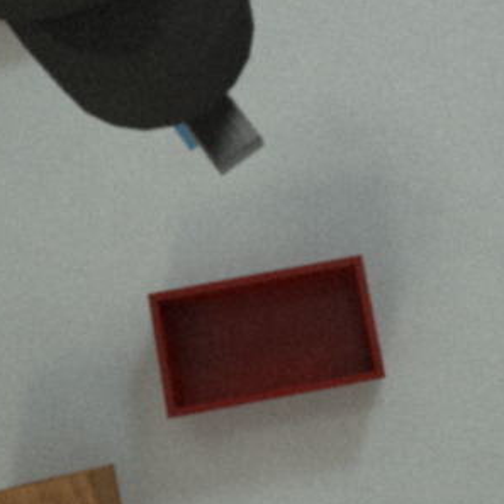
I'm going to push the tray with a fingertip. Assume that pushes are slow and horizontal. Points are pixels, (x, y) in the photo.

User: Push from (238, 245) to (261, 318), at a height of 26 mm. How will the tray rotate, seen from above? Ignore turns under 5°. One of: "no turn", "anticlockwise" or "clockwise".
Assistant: no turn
